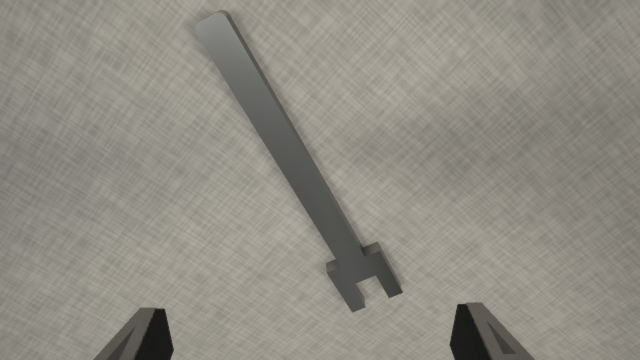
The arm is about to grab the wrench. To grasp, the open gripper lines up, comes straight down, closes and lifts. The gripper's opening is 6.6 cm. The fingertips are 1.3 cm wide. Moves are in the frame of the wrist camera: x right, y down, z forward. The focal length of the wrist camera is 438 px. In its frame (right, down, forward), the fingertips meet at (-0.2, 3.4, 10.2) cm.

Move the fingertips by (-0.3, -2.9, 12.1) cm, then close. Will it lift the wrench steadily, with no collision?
Yes

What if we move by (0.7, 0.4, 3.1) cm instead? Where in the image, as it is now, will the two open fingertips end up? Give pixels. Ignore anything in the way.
(228, 308) and (446, 304)

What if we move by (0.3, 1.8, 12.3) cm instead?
(258, 282) and (387, 280)

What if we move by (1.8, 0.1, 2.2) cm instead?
(259, 306) and (491, 303)

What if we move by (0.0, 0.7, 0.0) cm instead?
(170, 356) and (452, 351)

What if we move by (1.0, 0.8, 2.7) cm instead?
(234, 326) and (457, 322)

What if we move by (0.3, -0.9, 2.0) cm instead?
(203, 273) and (440, 270)
